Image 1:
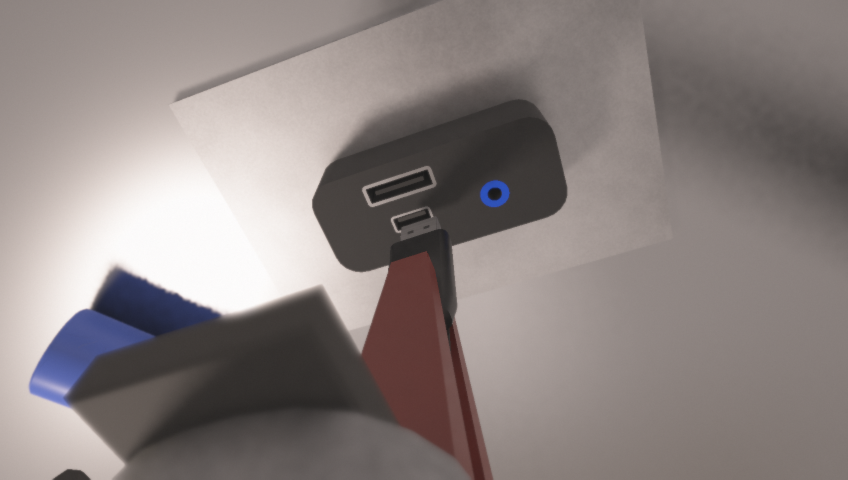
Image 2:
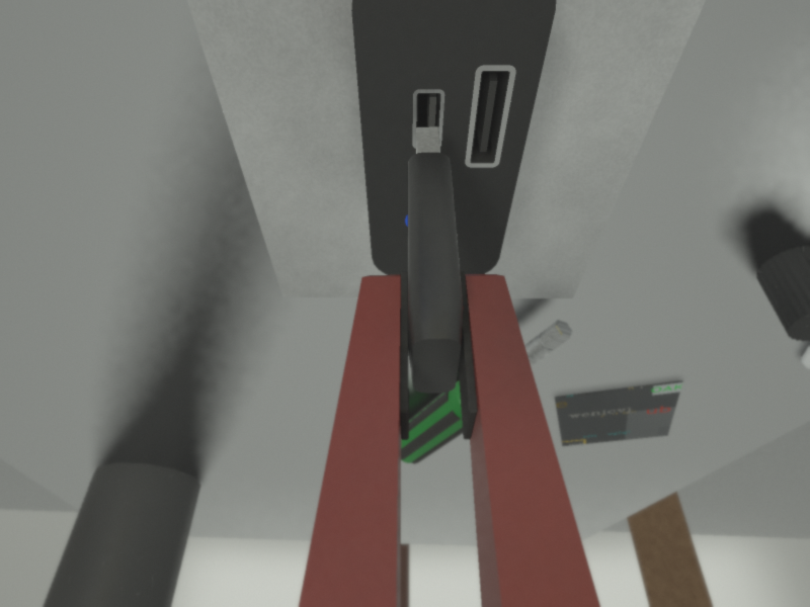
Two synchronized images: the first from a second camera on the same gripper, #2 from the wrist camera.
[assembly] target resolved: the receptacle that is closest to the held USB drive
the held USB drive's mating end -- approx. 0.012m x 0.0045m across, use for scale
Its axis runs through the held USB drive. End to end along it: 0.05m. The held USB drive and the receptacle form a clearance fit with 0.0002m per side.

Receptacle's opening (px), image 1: (412, 219)
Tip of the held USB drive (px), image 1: (421, 227)
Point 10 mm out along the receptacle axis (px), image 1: (411, 234)
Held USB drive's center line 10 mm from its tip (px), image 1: (420, 242)
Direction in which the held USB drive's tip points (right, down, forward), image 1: [0.00, -0.49, 0.87]
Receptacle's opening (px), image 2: (427, 120)
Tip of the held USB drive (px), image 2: (426, 152)
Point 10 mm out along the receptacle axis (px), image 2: (429, 150)
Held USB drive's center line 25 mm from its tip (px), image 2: (430, 240)
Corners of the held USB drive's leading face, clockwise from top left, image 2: (415, 126), (439, 126), (436, 175), (415, 176)
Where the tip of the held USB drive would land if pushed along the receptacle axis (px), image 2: (426, 133)
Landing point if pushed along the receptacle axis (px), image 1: (421, 217)
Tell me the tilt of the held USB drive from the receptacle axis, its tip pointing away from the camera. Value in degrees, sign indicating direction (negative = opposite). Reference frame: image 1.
0
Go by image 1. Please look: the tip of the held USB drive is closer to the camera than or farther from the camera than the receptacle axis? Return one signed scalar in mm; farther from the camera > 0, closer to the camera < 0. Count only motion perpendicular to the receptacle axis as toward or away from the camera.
-1
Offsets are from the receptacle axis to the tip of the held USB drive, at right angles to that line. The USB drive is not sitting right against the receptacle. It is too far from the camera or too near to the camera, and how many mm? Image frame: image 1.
Too near to the camera, by 1 mm.
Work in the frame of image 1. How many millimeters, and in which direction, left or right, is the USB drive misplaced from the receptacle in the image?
3 mm, right
